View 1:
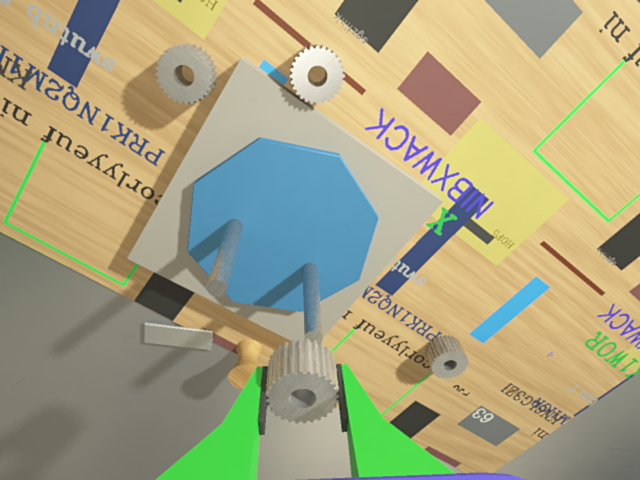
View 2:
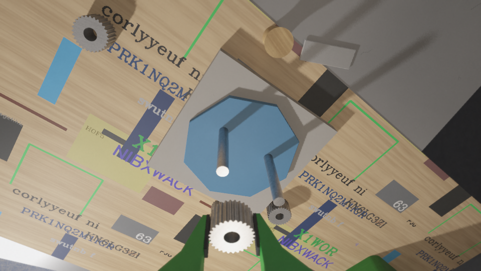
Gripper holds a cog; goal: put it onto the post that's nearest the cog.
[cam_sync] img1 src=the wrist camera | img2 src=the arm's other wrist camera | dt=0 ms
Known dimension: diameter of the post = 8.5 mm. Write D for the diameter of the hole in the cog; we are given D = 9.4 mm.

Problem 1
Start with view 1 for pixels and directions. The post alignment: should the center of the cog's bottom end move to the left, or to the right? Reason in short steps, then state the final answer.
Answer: Leading end at (302, 364), post at (313, 338)
Gap along the axis ≈ 28.7 mm
Pushed straight on, it lands at (301, 316)
Its miss has a component of 11.7 px to the left
Scale that way ≈ 2.26 px/mm
Offset = 11.7 / 2.26 = 5.2 mm
Answer: right
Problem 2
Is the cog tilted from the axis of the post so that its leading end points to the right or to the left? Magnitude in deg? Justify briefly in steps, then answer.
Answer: Leading end at (302, 364)
10 mm back along its center line: (302, 385)
If it were straight, that would be at (302, 385)
The difference has a component of 0.0 px to the left
At about 2.81 px/mm, that's 0.0 / 2.81 = 0.0 mm
Its rear end leans asin(0.0 / 10) = 0° that way
Answer: 0 degrees
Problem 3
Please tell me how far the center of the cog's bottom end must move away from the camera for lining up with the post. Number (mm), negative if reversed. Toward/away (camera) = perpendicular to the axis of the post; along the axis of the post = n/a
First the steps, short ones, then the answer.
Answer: View 1: leading end at (302, 364), post at (313, 338)
View 2: leading end at (231, 216), post at (222, 171)
Let g be the gap along the axis, d the offset away from view 1's camera, and s the offset to the right in view 1
s ≈ -5.2 mm
In view 1 it looks 9.5 mm out along the axis: 0.66 g + 0.76 d + 0.02 s = 9.5
In view 2 it looks 26.3 mm out along the axis: 0.58 g - 0.81 d + 0.06 s = 26.3
Solving: g = 28.7 mm, d = -12.3 mm
Answer: +12.3
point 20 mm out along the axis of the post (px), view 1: (315, 370)
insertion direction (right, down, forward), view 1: [-0.04, -0.47, 0.88]
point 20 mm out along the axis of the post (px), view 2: (222, 190)
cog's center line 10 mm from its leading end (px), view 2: (231, 228)
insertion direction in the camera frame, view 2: [-0.04, -0.47, 0.88]
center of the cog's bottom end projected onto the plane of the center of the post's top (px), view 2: (230, 185)
